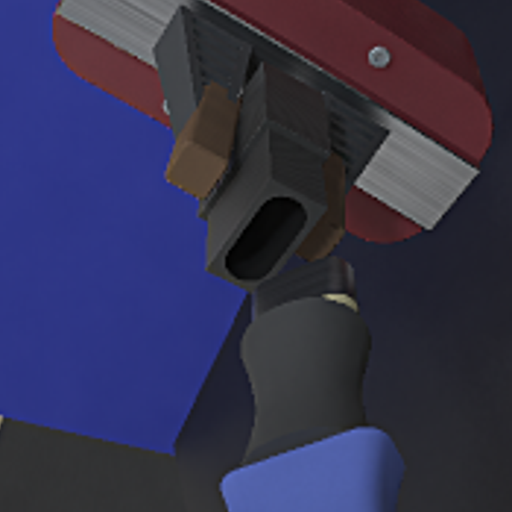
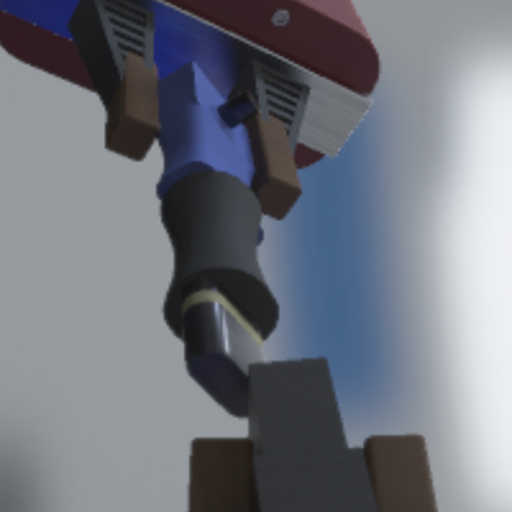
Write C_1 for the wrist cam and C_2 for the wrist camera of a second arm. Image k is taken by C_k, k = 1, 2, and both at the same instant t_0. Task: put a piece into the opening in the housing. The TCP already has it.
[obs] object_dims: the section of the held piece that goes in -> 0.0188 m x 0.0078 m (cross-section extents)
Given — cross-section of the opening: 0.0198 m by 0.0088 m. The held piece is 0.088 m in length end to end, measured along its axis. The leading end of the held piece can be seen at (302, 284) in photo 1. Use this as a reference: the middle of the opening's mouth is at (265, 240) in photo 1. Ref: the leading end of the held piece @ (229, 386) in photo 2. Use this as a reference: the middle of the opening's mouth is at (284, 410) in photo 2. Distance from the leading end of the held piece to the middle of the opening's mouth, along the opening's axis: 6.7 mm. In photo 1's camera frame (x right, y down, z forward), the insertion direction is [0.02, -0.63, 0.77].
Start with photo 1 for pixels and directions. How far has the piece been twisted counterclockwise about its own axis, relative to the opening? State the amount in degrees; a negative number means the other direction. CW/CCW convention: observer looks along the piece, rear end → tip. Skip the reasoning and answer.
-32

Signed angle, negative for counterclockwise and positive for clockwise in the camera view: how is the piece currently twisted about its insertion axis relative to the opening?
32°

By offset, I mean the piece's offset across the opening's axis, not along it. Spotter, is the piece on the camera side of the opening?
No

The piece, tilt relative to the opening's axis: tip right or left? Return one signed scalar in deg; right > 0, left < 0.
1

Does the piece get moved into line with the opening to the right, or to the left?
left

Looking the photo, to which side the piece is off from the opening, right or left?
Right

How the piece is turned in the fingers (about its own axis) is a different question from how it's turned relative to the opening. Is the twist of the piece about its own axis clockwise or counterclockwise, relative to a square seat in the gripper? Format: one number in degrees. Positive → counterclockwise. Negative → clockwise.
27
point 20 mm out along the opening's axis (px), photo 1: (267, 309)
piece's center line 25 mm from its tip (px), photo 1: (307, 378)
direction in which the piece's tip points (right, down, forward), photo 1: [0.03, -0.62, 0.78]
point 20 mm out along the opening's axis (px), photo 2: (268, 323)
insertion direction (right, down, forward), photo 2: [0.09, 0.61, -0.79]
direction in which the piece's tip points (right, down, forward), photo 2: [0.07, 0.61, -0.79]
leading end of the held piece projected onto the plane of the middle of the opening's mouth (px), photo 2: (233, 417)
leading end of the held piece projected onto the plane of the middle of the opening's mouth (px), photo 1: (301, 262)

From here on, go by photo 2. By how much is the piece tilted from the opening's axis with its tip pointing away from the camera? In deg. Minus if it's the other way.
0
